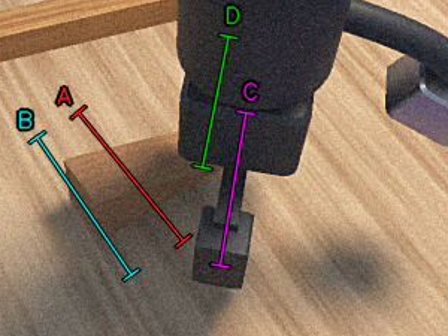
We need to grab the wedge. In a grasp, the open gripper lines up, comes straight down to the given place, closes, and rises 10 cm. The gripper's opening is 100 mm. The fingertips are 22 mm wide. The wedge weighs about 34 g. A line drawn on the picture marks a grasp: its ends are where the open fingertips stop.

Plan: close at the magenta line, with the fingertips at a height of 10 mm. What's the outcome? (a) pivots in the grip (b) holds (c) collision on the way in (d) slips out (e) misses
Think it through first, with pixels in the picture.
Open fingertips: (220, 265) and (246, 112)
Way in: clear.
Between the pads: nothing. They close 5 mm short of it.
Answer: e
